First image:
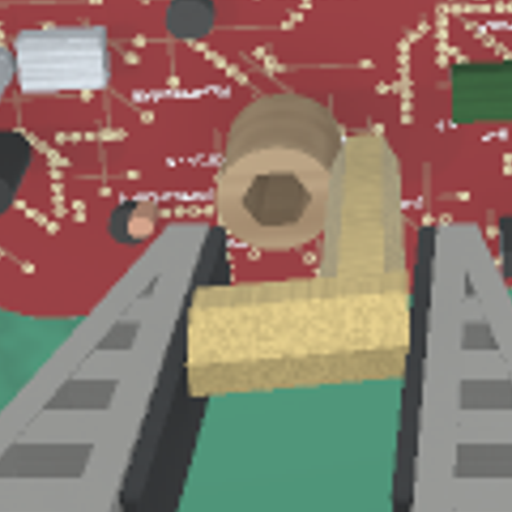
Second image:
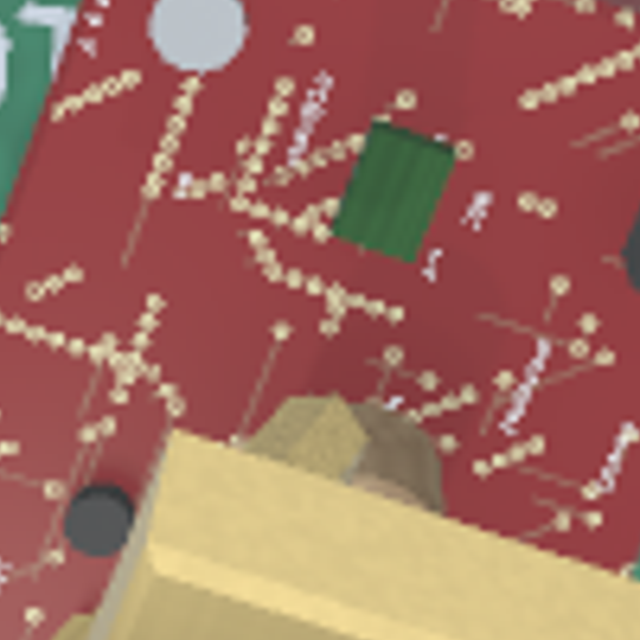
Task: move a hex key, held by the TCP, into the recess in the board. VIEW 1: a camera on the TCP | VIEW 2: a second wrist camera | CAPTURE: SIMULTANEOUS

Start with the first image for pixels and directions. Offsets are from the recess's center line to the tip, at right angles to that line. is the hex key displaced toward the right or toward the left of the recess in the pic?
toward the right

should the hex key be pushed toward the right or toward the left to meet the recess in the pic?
toward the left

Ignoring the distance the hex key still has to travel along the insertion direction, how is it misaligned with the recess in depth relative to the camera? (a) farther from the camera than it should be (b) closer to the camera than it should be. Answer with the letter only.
b

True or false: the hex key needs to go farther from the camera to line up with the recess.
True

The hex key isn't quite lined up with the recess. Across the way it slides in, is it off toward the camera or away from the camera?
toward

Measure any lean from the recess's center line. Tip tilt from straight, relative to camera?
19° away from the camera.

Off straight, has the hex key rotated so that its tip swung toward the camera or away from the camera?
Away from the camera
